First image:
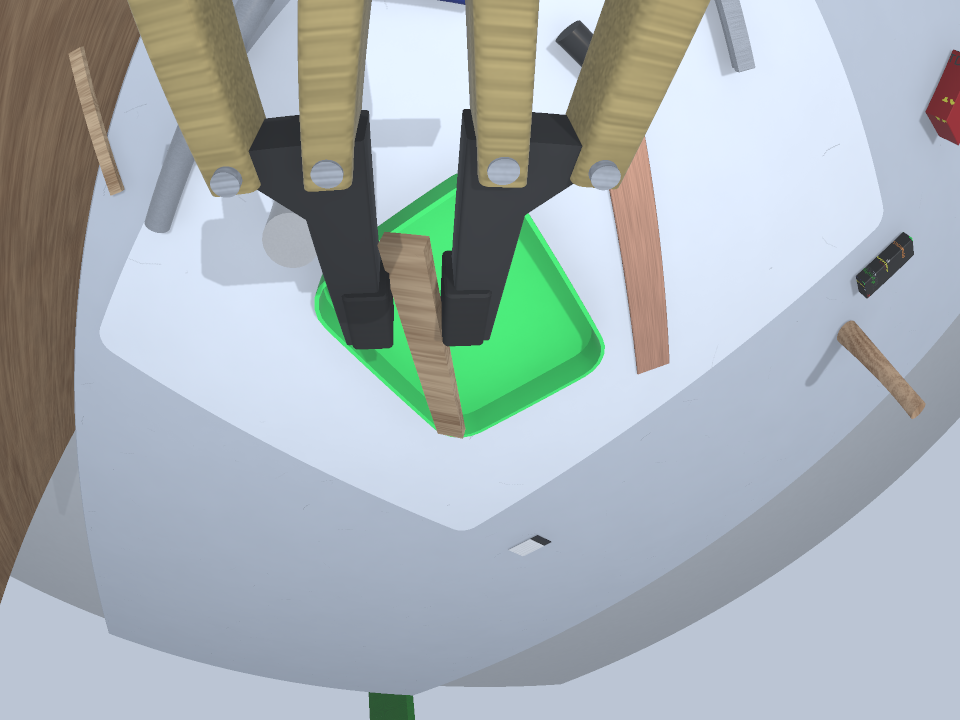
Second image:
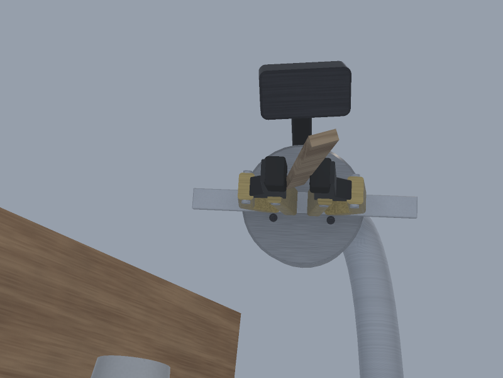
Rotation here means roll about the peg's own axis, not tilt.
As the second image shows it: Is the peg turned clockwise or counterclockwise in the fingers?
Counterclockwise
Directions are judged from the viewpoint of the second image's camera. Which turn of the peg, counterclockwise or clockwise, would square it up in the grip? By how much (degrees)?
Clockwise, 19°
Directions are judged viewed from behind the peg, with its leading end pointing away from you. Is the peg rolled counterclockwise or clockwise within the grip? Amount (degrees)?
Clockwise, 19°
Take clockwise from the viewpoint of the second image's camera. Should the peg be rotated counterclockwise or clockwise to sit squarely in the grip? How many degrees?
Clockwise, 19°
